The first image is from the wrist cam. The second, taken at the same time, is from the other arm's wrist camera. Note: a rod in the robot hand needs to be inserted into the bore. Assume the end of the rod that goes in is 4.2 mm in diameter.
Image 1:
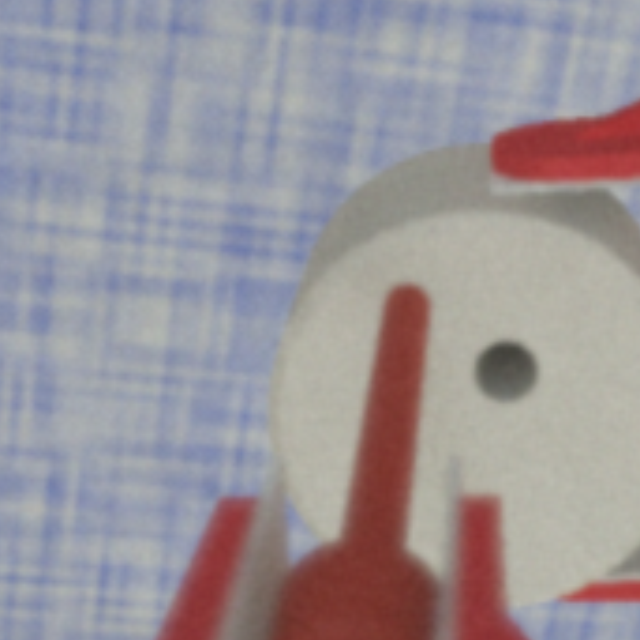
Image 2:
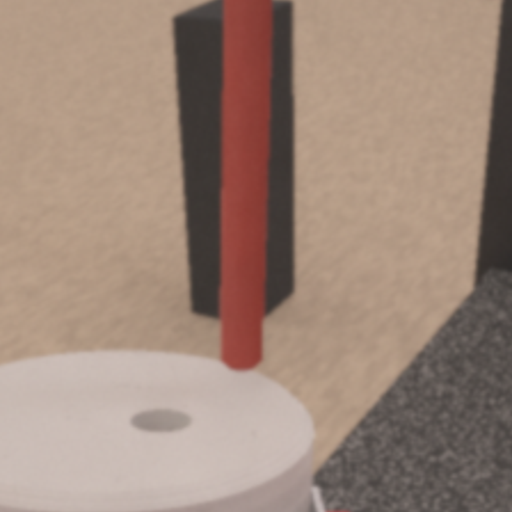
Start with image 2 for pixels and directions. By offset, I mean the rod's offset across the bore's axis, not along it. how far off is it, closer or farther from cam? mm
farther, 8.2 mm
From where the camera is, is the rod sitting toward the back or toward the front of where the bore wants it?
back
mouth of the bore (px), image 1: (506, 372)
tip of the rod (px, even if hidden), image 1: (407, 303)
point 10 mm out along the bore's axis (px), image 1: (506, 413)
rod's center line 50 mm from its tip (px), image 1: (370, 562)
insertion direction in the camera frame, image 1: [0.01, -0.38, 0.93]
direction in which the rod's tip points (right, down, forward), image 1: [0.01, -0.38, 0.93]
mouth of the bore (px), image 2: (161, 420)
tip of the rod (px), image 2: (241, 366)
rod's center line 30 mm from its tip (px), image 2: (247, 46)
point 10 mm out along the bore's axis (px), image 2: (159, 317)
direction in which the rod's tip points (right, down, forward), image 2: [0.00, 0.91, 0.40]
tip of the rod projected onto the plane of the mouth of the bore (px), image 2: (240, 390)
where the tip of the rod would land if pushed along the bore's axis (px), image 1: (409, 294)
